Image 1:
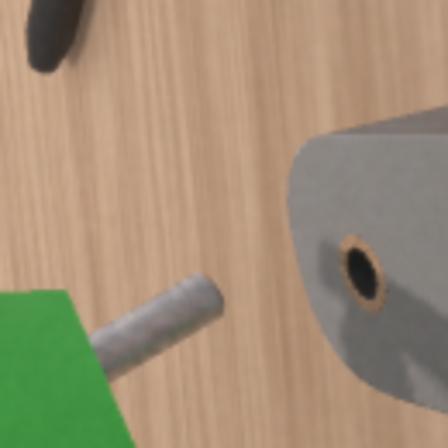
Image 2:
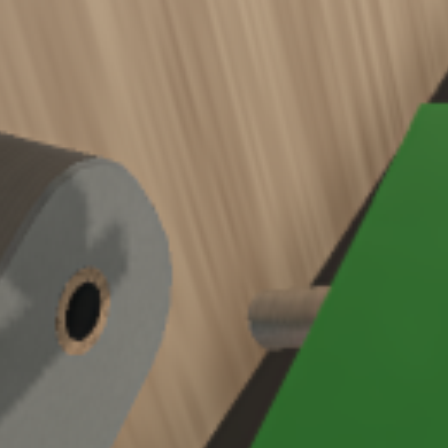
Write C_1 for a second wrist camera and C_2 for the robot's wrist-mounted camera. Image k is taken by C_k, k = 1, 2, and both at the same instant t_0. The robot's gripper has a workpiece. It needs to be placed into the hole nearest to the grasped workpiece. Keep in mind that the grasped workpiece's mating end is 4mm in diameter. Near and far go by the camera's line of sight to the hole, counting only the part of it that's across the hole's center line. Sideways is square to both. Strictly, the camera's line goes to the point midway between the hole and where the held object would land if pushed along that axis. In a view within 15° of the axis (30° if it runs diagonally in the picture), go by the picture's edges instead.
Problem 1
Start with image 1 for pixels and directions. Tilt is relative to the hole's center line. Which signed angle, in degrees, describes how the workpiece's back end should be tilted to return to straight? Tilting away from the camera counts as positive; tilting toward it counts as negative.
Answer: -12°
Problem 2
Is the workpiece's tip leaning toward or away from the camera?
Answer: It's leaning toward the camera.
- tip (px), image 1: [215, 290]
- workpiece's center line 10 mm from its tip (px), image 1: [112, 350]
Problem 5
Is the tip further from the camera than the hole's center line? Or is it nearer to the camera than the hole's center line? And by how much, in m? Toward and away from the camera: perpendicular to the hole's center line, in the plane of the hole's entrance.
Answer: 0.0029 m further
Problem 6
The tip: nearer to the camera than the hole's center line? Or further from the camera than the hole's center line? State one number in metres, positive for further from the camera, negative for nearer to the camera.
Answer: +0.0029
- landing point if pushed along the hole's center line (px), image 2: [108, 281]
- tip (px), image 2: [260, 320]
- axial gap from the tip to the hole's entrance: 0.0120 m
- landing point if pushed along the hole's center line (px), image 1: [337, 257]
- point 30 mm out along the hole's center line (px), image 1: [30, 364]
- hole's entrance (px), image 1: [362, 273]
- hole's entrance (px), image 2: [82, 311]
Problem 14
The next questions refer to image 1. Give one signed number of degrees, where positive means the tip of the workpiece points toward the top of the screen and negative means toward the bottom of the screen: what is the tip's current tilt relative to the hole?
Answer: 14
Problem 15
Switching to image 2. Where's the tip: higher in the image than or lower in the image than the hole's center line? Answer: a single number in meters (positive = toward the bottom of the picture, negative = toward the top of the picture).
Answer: -0.0025
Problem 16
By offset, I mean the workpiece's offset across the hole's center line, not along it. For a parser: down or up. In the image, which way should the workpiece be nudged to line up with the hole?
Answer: down
